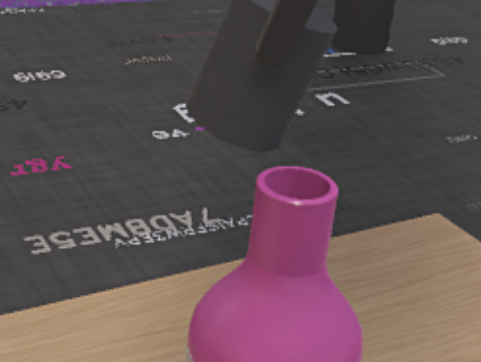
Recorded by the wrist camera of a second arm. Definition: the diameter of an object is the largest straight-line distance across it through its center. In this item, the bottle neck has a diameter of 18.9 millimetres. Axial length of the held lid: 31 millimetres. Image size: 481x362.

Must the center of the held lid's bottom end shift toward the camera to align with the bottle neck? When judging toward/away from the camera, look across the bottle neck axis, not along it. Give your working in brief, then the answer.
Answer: Leading end at (233, 124), bottle neck at (297, 183)
Gap along the axis ≈ 8.1 mm
Pushed straight on, it lands at (229, 154)
Its miss has a component of 20.6 px away from the camera
Scale that way ≈ 1.85 px/mm
Offset = 20.6 / 1.85 = 11.1 mm
Final answer: yes
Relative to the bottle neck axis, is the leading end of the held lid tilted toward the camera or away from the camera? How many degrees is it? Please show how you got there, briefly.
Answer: Leading end at (233, 124)
10 mm back along its center line: (249, 87)
If it were straight, that would be at (237, 84)
The difference has a component of 0.6 px away from the camera
At about 1.56 px/mm, that's 0.6 / 1.56 = 0.4 mm
Its upper end leans asin(0.4 / 10) = 2° that way, so its leading end points toward the camera
Final answer: 2° toward
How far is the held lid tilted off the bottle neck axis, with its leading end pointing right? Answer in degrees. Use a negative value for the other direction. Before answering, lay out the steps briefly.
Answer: Leading end at (233, 124)
10 mm back along its center line: (249, 87)
If it were straight, that would be at (237, 84)
The difference has a component of 13.1 px right
At about 4.29 px/mm, that's 13.1 / 4.29 = 3.1 mm
Its upper end leans asin(3.1 / 10) = 18° that way, so its leading end points left
Final answer: -18
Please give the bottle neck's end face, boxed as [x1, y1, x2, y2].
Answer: [256, 165, 338, 203]
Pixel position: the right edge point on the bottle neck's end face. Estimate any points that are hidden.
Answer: (338, 188)
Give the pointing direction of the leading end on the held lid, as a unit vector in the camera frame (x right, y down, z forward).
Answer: [-0.41, 0.82, 0.39]
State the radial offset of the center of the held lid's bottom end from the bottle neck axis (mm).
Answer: 20.1
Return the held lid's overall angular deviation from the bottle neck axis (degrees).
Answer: 18
